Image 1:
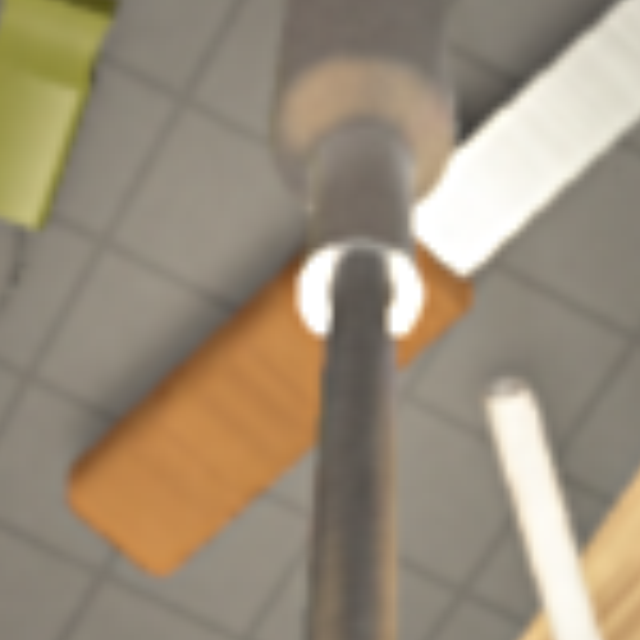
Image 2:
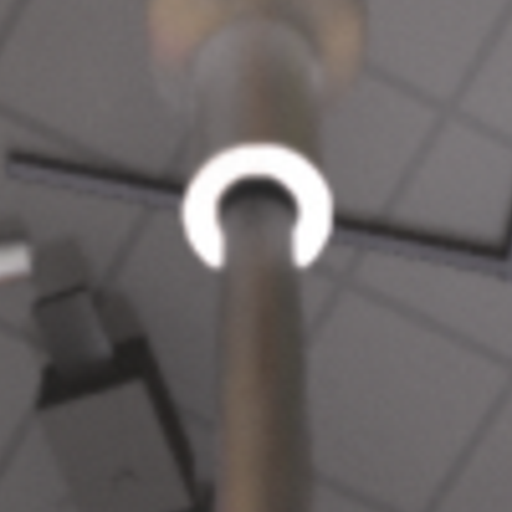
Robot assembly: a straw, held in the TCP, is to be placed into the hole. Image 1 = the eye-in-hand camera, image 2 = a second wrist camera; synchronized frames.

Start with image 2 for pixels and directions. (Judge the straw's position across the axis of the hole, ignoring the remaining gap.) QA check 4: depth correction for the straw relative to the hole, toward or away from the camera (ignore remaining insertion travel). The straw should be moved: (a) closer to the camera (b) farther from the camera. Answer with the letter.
a

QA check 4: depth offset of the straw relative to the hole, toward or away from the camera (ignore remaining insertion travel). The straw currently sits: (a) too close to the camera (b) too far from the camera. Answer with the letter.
b

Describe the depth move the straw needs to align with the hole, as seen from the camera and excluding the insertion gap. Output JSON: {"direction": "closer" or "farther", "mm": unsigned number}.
{"direction": "closer", "mm": 1.8}
